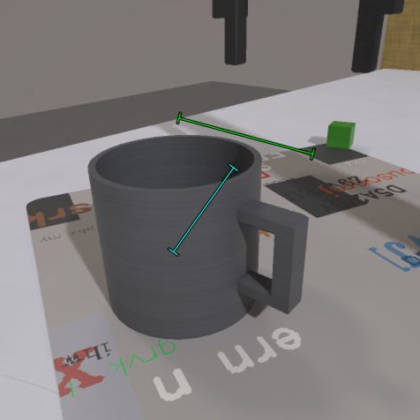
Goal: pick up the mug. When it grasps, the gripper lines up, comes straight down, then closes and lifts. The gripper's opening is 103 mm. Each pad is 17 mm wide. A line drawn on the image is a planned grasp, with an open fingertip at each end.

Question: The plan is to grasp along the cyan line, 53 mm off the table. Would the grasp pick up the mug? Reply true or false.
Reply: true
